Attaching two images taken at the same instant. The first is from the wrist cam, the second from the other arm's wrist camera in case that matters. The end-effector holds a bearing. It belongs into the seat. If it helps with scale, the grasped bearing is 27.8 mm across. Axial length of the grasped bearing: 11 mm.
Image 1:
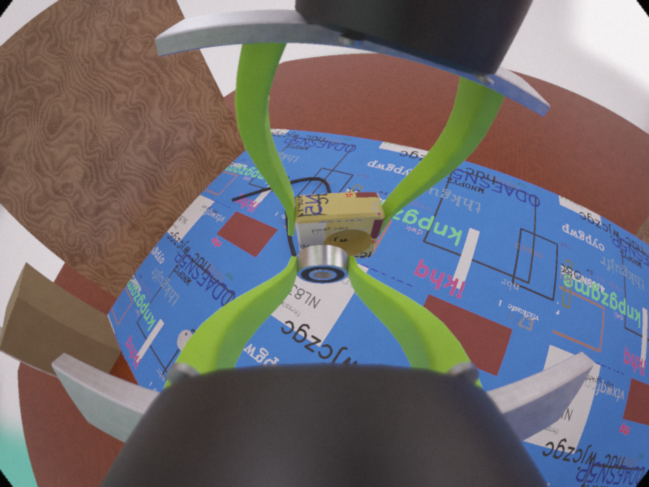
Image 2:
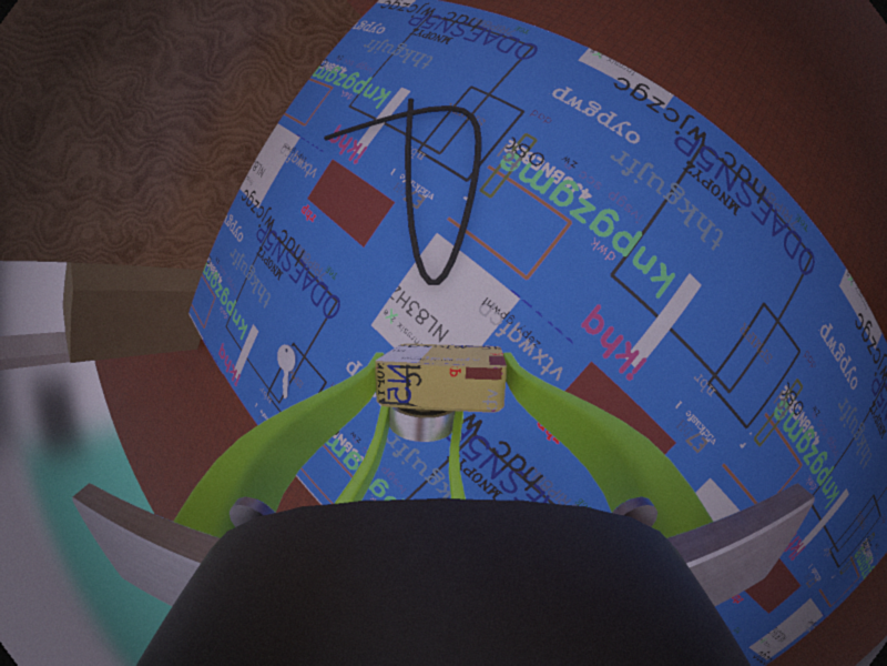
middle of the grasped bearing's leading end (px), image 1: (322, 257)
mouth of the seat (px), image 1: (347, 244)
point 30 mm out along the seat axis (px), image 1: (354, 293)
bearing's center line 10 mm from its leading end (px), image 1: (322, 273)
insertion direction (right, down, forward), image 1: [-0.08, -0.84, 0.54]
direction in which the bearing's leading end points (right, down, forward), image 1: [0.00, -0.87, 0.49]
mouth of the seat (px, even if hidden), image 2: (458, 390)
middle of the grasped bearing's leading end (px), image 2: (422, 403)
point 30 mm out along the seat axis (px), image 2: (456, 455)
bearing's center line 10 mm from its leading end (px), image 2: (421, 424)
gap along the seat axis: 7 mm
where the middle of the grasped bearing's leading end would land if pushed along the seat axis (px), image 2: (422, 388)
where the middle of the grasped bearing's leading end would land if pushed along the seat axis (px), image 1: (321, 246)
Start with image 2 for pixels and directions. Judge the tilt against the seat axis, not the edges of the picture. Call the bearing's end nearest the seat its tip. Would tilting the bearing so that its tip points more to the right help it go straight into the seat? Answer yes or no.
no
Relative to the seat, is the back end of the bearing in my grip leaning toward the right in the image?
No
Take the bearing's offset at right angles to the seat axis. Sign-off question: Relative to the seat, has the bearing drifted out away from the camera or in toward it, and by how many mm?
Out away from the camera, 3 mm
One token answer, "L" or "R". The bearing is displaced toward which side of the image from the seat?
L
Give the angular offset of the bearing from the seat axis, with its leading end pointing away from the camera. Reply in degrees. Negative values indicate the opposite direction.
-4.4
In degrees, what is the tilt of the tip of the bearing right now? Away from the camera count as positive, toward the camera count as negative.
-4.4°
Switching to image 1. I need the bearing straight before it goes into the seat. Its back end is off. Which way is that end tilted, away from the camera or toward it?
Away from the camera.
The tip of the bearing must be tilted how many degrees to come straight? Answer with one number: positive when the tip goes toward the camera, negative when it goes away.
-3.5°
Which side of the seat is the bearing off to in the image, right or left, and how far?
Left, 15 mm
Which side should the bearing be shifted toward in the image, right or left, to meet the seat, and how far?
Right, 15 mm
